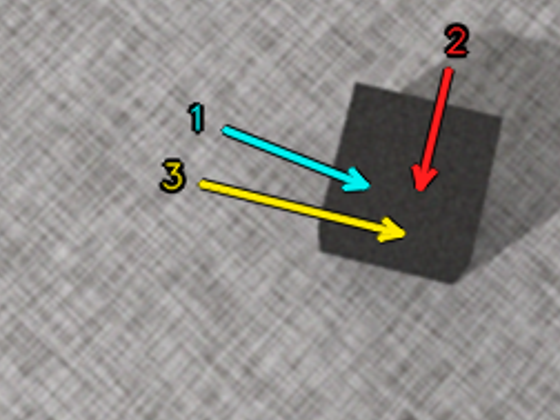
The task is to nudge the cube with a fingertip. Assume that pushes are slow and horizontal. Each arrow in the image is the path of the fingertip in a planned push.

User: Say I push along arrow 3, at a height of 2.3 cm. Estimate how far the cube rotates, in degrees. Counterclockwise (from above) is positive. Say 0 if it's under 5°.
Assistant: 43
